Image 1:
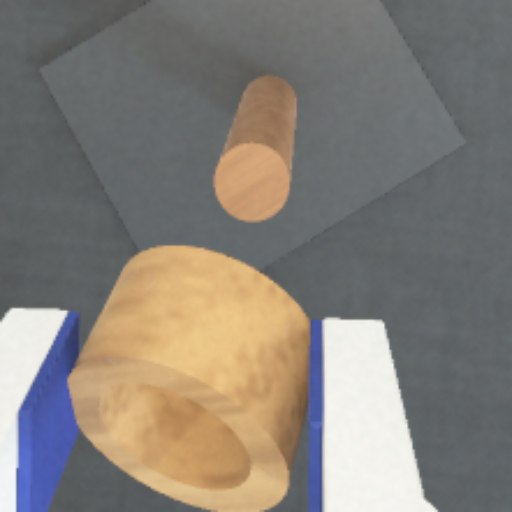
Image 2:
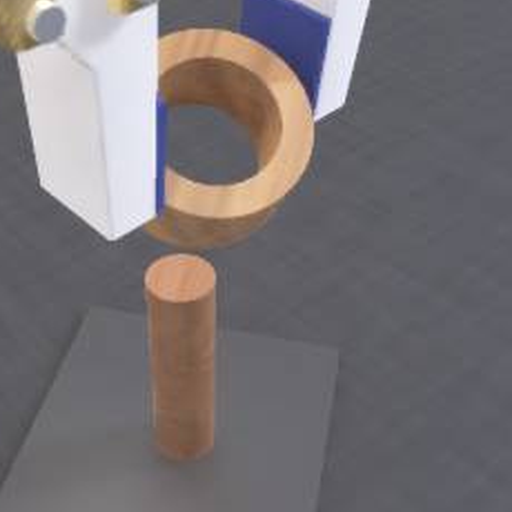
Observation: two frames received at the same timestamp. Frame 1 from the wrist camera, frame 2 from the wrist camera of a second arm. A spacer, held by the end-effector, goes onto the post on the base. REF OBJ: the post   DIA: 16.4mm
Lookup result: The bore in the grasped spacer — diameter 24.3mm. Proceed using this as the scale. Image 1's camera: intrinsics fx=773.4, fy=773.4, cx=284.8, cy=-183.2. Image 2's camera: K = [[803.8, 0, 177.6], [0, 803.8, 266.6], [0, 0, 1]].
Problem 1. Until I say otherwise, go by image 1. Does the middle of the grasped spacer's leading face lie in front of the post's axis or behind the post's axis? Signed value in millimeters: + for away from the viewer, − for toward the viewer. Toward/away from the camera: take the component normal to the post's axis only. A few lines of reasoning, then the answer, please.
Image 1: leading end at (217, 320), post at (252, 182)
Image 2: leading end at (197, 161), post at (180, 277)
Let g be the gap along the axis, d the offset away from image 1's camera, and s the offset to the right in image 1
s ≈ -0.7 mm
In image 1 it looks 21.6 mm out along the axis: 0.35 g + 0.94 d + 0.01 s = 21.6
In image 2 it looks 22.3 mm out along the axis: 0.74 g - 0.58 d + 0.34 s = 22.3
Solving: g = 37.5 mm, d = 9.0 mm
Answer: +9.0
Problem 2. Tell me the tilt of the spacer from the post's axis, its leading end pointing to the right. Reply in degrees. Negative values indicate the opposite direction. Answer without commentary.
+8
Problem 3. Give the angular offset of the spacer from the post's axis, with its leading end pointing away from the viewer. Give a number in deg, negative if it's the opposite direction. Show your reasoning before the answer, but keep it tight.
Leading end at (217, 320)
10 mm back along its center line: (193, 382)
If it were straight, that would be at (208, 356)
The difference has a component of 36.3 px away from the viewer
At about 6.8 px/mm, that's 36.3 / 6.8 = 5.3 mm
Its tail end leans asin(5.3 / 10) = 32° that way, so its leading end points toward the viewer
Answer: -32
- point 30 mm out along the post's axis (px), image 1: (238, 245)
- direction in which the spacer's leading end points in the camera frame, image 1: [0.29, -0.41, 0.87]
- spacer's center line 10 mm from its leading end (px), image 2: (205, 139)
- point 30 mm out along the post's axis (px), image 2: (177, 170)
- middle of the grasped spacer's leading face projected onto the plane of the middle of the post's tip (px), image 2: (198, 301)
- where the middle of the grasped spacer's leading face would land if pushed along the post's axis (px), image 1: (239, 223)
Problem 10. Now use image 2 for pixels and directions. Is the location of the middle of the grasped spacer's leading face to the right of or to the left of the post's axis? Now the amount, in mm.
4.0 mm right
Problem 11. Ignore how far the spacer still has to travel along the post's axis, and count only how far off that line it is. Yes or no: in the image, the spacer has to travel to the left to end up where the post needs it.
Yes
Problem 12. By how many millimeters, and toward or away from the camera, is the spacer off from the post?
8.1 mm toward the camera.
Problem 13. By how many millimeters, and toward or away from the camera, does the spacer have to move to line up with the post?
8.1 mm away from the camera.
